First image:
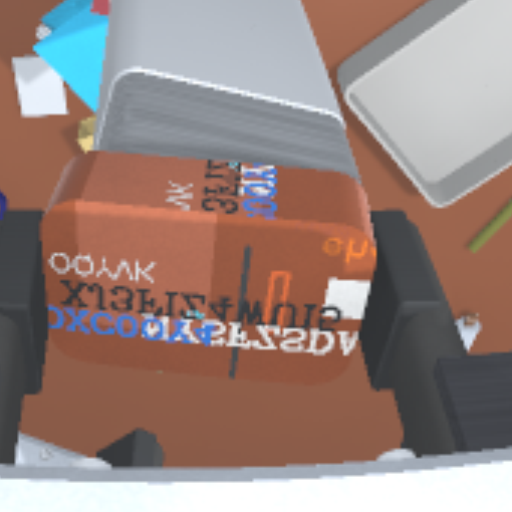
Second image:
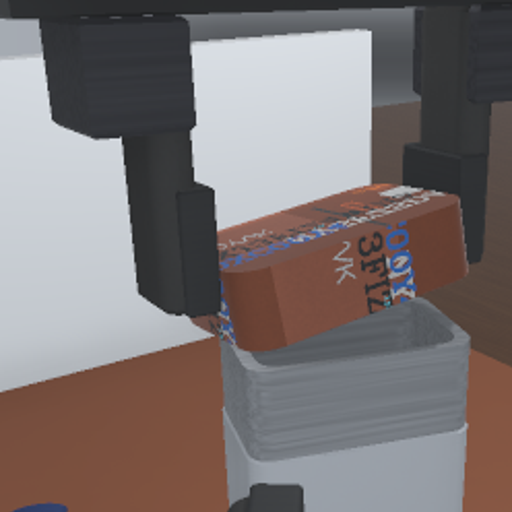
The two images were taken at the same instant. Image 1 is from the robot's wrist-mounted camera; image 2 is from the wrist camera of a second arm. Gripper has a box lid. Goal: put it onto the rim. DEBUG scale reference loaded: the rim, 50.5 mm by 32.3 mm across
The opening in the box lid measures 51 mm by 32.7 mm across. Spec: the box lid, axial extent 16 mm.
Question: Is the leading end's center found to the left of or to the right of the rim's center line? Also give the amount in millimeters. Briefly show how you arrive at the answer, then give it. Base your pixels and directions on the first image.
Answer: Leading end at (209,244), rim at (222,218)
Gap along the axis ≈ 8.3 mm
Pushed straight on, it lands at (207,215)
Its miss has a component of 13.9 px to the left
Scale that way ≈ 5.12 px/mm
Offset = 13.9 / 5.12 = 2.7 mm
Answer: 2.7 mm left

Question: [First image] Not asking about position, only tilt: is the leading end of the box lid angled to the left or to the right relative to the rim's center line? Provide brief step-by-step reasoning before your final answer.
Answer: Leading end at (209,244)
10 mm back along its center line: (205,278)
If it were straight, that would be at (212,283)
The difference has a component of 6.3 px to the left
At about 5.67 px/mm, that's 6.3 / 5.67 = 1.1 mm
Its tail end leans asin(1.1 / 10) = 6° that way, so its leading end points to the right
Answer: Right

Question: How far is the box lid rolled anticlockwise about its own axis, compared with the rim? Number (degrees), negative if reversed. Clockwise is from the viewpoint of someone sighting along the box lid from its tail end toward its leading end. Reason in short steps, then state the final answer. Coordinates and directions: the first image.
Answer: Across its leading end, its midline runs from (65,230) to (355,257)
Matched to the rim, that would run from (67,203) to (346,282)
So it's rolled about 13° anticlockwise
Answer: 13

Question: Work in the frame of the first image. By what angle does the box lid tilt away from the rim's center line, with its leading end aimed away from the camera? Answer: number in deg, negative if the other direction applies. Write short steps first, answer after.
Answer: Leading end at (209,244)
10 mm back along its center line: (205,278)
If it were straight, that would be at (212,283)
The difference has a component of 4.8 px nearer to the camera
At about 3.9 px/mm, that's 4.8 / 3.9 = 1.2 mm
Its tail end leans asin(1.2 / 10) = 7° that way, so its leading end points further from the camera
Answer: 7
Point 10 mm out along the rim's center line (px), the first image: (225,254)
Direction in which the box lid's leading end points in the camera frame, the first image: [0.16, -0.51, 0.84]
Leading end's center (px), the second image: (329,296)
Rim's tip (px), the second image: (342,330)
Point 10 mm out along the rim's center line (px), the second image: (342,287)
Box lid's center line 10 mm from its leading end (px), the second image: (320,251)
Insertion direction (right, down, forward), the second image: [0.00, 0.89, 0.46]
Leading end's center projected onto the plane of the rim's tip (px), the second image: (329,331)
